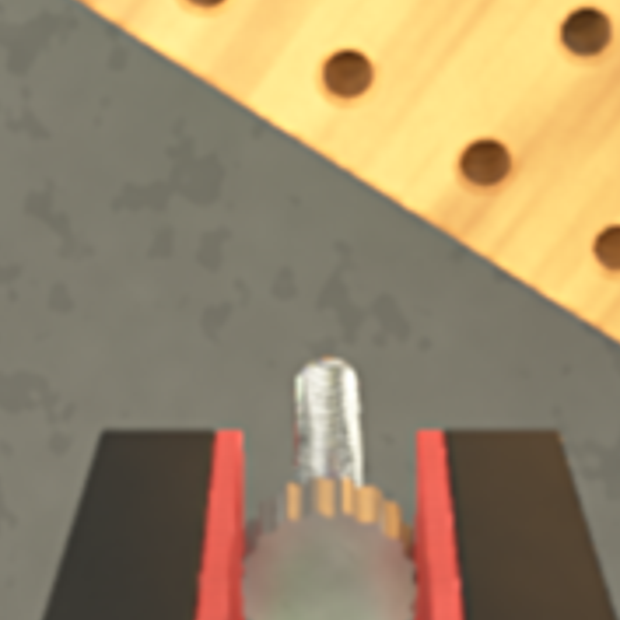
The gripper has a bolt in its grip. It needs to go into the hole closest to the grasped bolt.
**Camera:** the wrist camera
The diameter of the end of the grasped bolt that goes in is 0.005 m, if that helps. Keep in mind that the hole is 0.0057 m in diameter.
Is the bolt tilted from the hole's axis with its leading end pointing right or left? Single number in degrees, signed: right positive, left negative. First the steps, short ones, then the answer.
Leading end at [328, 385]
20 mm back along its center line: [328, 537]
If it were straight, that would be at [330, 537]
The difference has a component of 2.8 px left
At about 14.53 px/mm, that's 2.8 / 14.53 = 0.2 mm
Its back end leans asin(0.2 / 20) = 1° that way, so its leading end points right
=> 1

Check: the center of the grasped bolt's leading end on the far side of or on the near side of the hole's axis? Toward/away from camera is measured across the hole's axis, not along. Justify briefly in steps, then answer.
Leading end at [328, 385], hole at [348, 76]
Gap along the axis ≈ 54.2 mm
Pushed straight in, it lands at [323, 122]
Its miss has a component of 44.3 px to the far side
Scale that way ≈ 8.69 px/mm
Offset = 44.3 / 8.69 = 5.1 mm
=> Far side
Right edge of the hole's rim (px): [375, 75]
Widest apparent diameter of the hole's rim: 54 px
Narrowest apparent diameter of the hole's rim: 50 px
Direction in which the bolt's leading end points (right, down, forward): [0.00, -0.31, 0.95]
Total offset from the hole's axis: 5.8 mm
